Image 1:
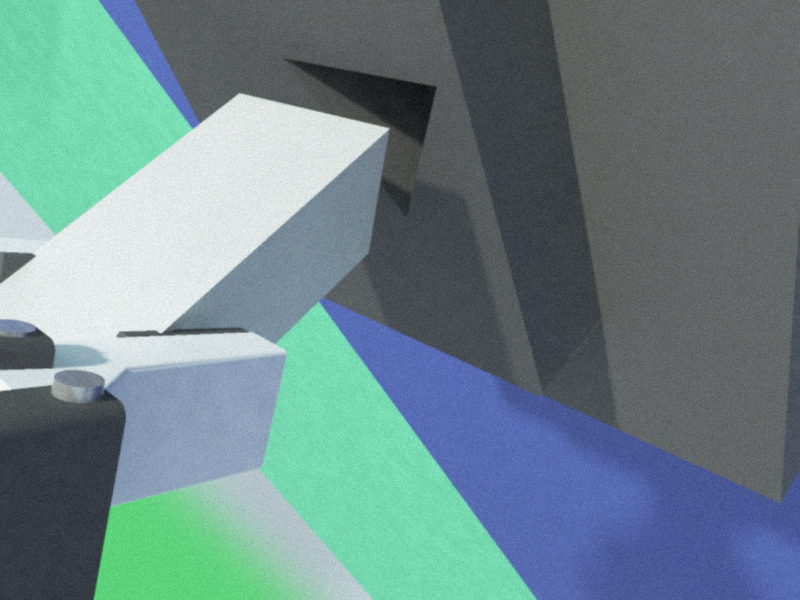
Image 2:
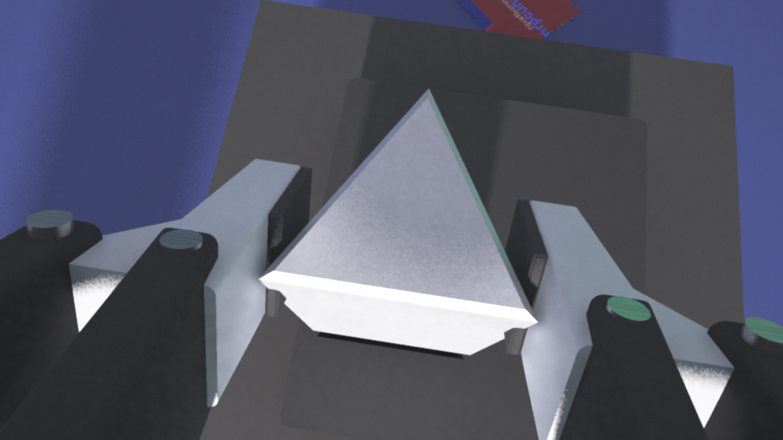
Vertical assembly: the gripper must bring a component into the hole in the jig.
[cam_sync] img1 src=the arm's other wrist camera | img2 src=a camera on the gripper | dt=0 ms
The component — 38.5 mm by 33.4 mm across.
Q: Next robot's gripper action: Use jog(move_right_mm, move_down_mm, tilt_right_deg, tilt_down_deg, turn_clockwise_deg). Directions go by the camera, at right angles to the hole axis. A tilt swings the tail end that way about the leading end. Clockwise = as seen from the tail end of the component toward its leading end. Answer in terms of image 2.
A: jog(-0.1, 0.1, 0, 0, 0)
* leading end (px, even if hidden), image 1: (334, 158)
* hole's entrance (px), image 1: (372, 124)
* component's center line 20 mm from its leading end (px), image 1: (256, 227)
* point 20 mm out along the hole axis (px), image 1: (298, 189)
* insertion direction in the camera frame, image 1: [0.63, -0.65, 0.42]
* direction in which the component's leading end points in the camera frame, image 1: [0.63, -0.66, 0.42]
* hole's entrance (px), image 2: (396, 305)
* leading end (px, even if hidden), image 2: (398, 298)
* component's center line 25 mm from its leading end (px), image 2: (400, 278)
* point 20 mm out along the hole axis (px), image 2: (398, 292)
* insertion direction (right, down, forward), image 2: [-0.02, 0.30, 0.95]
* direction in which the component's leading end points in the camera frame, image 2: [-0.01, 0.31, 0.95]
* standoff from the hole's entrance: 10.6 mm
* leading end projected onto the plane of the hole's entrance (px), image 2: (396, 304)
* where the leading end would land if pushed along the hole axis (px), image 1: (372, 125)

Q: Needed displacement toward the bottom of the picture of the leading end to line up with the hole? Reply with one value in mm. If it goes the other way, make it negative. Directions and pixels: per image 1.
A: 0.0

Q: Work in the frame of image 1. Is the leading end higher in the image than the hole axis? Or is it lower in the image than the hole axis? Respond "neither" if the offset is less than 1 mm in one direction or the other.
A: neither
